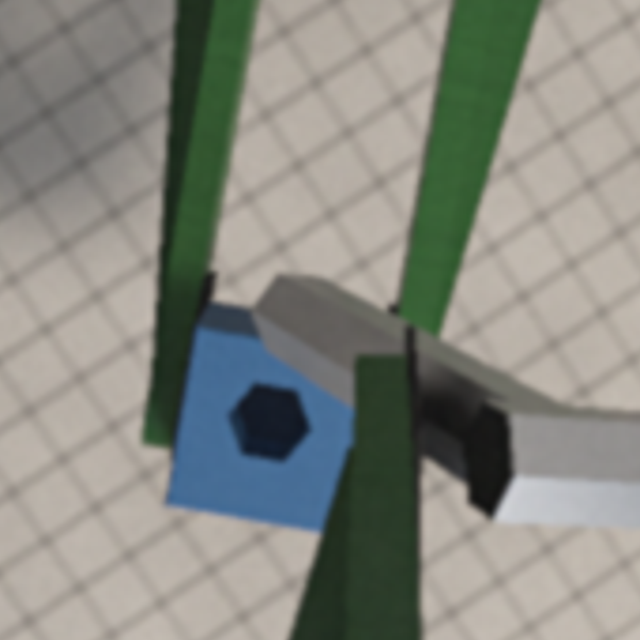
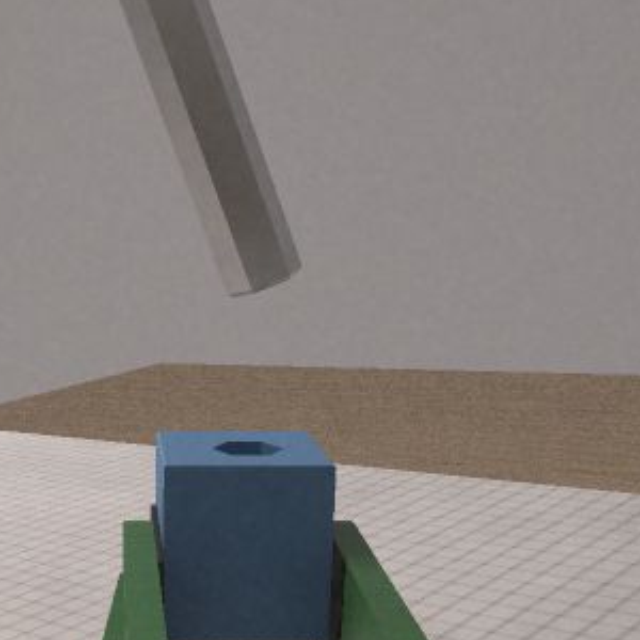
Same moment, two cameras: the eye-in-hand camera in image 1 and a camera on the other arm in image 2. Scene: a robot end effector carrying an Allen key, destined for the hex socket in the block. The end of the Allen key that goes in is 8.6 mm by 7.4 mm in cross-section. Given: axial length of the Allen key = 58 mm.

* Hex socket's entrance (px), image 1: [269, 422]
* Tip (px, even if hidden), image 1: [292, 312]
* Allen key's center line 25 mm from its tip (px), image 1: [391, 371]
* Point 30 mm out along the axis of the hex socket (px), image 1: [254, 483]
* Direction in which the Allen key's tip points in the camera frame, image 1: [-0.36, -0.14, 0.92]
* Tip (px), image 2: [266, 284]
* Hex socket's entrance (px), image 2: [247, 448]
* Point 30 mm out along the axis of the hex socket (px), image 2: [255, 202]
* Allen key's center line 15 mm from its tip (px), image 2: [218, 150]
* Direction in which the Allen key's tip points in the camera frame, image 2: [0.37, 0.91, 0.20]
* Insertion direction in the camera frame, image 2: [0.00, 0.97, 0.23]
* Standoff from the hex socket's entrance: 21.5 mm
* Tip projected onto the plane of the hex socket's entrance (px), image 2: [260, 478]
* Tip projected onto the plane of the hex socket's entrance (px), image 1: [298, 285]
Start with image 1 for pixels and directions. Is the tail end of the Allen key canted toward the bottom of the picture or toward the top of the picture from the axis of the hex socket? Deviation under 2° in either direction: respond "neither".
Down
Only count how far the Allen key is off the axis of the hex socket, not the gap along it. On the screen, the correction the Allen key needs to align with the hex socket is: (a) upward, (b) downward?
(b) downward
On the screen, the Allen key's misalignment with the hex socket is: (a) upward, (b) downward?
(a) upward
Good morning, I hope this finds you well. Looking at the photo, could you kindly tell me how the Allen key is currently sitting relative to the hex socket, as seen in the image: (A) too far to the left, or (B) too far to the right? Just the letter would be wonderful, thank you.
B
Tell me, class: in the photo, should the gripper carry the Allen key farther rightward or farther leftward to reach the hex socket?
It should carry it farther leftward.
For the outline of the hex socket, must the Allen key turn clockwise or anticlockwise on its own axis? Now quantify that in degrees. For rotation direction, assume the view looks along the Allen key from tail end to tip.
2° clockwise
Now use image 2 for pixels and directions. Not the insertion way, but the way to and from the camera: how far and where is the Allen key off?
14.6 mm too close to the camera
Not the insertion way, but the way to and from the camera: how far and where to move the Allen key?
14.6 mm farther from the camera
